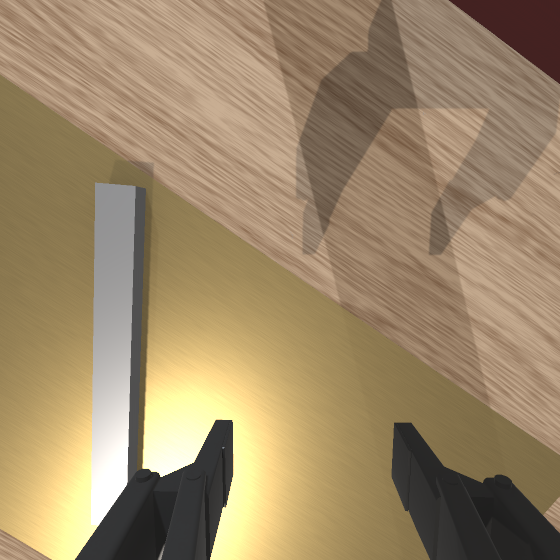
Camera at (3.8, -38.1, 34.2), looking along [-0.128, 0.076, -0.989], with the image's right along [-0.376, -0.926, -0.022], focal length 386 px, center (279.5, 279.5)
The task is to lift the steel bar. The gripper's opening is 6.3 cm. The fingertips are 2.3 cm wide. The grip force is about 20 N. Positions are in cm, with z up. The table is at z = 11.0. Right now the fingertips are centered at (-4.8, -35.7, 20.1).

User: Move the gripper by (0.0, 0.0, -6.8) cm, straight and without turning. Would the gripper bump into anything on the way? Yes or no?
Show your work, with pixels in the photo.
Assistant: Path of the gripper's tip: (312, 448) to (305, 379)
Height above the table: 9.1 cm to 2.3 cm
Nothing is in the way.
Answer: No

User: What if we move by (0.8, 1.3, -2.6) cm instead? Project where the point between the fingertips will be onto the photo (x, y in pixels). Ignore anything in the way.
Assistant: (275, 410)

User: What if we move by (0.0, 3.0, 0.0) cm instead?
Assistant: (242, 473)

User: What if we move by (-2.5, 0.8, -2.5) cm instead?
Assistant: (312, 468)

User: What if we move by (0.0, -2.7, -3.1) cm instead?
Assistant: (362, 391)

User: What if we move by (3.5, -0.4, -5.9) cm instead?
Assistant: (288, 325)

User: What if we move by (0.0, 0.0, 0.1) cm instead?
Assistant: (312, 449)

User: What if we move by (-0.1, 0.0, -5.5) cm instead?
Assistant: (307, 390)

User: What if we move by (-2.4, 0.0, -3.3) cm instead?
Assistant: (326, 451)
